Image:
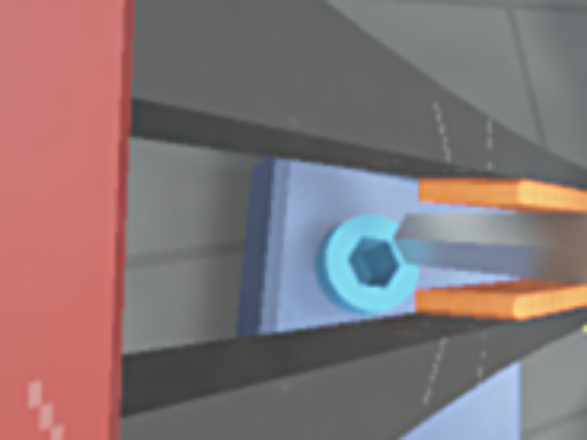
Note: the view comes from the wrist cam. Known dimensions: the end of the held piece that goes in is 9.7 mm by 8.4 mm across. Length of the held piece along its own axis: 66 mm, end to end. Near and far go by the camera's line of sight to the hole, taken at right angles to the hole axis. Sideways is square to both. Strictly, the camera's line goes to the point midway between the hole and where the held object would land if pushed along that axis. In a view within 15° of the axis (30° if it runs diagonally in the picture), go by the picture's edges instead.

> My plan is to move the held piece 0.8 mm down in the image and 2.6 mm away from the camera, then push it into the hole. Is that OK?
Not yet. That move goes the wrong way. Tilt the held piece's back end 11.1° up in the image and 8.1° away from the camera, pivoting on its tip. Twist it 7.0° clockwise, as seen from its back end. Move the held piece 0.8 mm down in the image and 2.6 mm towards the camera. Then push it straight in.

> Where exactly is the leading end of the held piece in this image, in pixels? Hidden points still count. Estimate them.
(417,239)

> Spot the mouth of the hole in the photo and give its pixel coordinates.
(374,262)

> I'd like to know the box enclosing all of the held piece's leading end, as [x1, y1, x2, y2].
[395, 216, 439, 260]

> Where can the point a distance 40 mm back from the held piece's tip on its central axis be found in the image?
(554,246)

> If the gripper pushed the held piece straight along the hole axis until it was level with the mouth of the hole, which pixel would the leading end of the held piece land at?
(385,253)

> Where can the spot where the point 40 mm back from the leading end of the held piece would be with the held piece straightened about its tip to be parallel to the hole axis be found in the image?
(565,175)
